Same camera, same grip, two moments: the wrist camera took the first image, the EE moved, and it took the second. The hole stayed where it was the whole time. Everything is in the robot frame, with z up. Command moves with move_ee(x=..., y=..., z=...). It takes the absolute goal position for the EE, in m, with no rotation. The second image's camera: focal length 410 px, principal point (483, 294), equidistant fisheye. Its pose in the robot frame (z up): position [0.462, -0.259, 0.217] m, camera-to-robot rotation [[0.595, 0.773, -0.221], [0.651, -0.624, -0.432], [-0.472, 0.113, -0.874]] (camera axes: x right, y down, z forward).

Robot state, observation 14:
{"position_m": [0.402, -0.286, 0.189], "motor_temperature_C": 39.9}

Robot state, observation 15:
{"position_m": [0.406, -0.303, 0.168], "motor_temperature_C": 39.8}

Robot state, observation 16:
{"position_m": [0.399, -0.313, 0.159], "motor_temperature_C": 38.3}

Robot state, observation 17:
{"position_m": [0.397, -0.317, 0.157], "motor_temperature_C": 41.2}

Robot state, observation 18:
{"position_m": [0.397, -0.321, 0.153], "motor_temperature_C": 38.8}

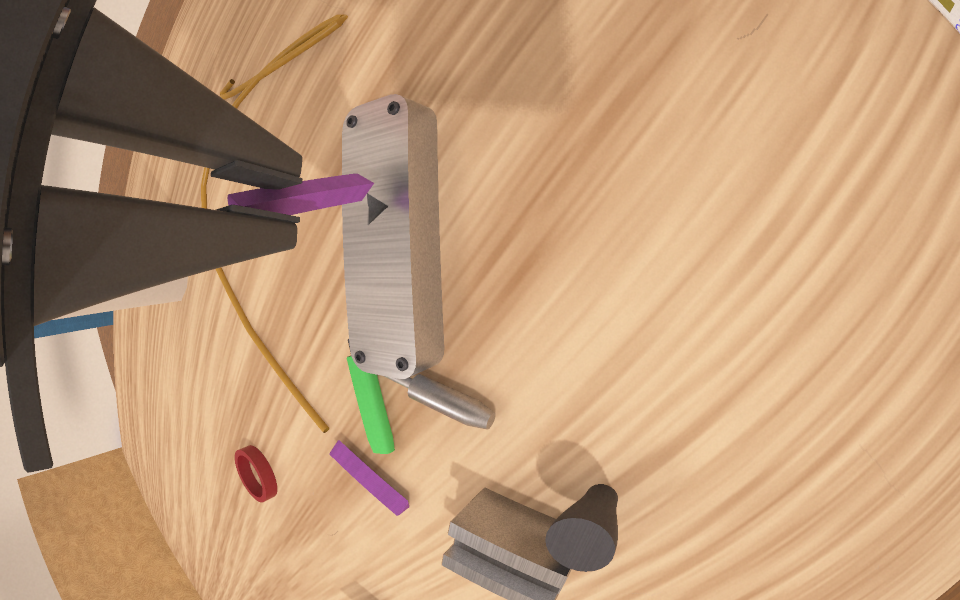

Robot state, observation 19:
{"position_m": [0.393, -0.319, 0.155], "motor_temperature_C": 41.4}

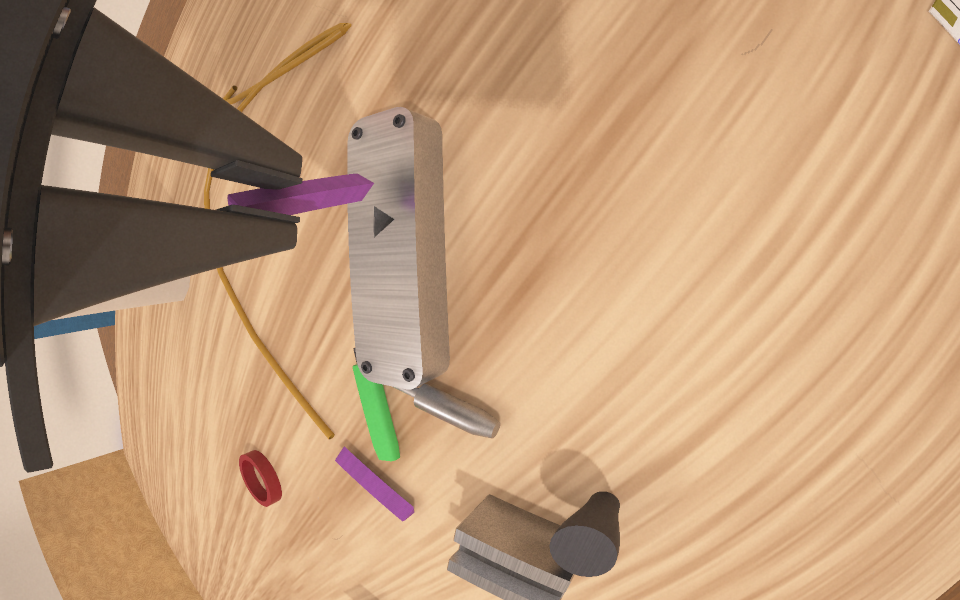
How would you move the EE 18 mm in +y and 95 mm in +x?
move_ee(x=0.488, y=-0.301, z=0.155)

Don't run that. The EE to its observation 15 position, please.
move_ee(x=0.406, y=-0.303, z=0.168)
